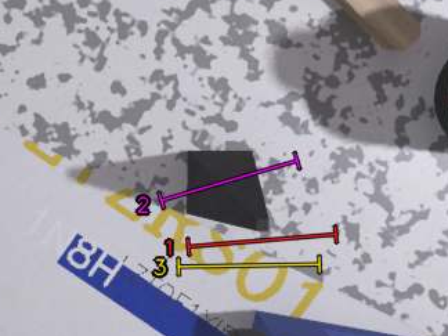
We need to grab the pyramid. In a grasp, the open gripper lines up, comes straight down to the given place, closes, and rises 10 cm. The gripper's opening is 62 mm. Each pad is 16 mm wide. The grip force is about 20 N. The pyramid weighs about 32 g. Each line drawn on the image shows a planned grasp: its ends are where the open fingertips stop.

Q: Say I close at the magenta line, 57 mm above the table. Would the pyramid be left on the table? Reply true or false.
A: true
